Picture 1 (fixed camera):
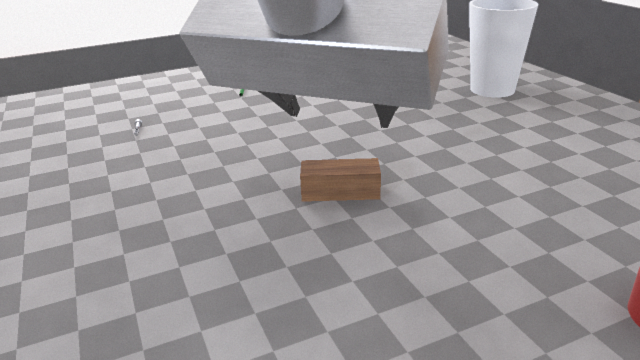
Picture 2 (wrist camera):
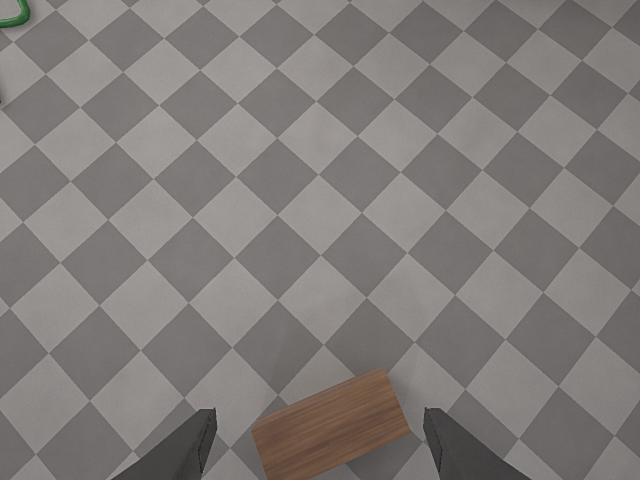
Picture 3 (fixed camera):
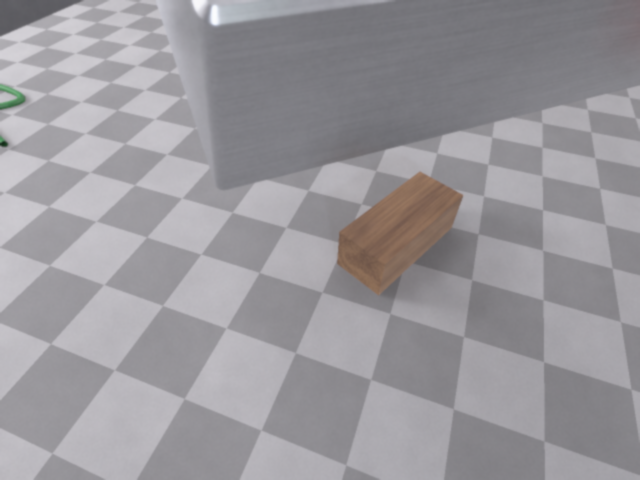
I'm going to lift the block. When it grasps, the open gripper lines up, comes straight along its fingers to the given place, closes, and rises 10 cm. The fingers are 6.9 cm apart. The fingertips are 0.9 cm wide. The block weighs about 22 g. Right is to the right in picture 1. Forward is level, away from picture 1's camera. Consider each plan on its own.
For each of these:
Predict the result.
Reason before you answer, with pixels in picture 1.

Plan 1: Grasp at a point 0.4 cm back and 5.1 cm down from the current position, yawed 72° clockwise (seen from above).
Open fingertips: [339, 201] and [342, 159]
Their height above the table: 0.7 cm
Way in: clear.
The fingers overlap it by 2.1 cm from their tips.
Width at the pads: 2.6 cm
Once gripped, the pads press on it head-on.
Weight: about 22 g
Center of mass: [340, 179]
The pads can hold that.
Answer: It's held firmly, and lifts cleanly.

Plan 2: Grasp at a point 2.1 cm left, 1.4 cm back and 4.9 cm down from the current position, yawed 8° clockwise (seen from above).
Open fingertips: [278, 174] and [353, 193]
Their height above the table: 0.9 cm
Way in: clear.
The fingers overlap it by 1.8 cm from their tips.
They meet a corner or a slope.
That's too steep for friction to hold.
Answer: It slips out as the fingers close.

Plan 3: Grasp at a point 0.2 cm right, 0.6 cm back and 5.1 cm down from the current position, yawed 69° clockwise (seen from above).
Open fingertips: [342, 201] and [342, 159]
Their height above the table: 0.8 cm
Way in: clear.
The fingers overlap it by 2.0 cm from their tips.
Width at the pads: 2.5 cm
Once gripped, the pads press on it head-on.
Weight: about 22 g
Center of mass: [340, 179]
The pads can hold that.
Answer: It's held firmly, and lifts cleanly.
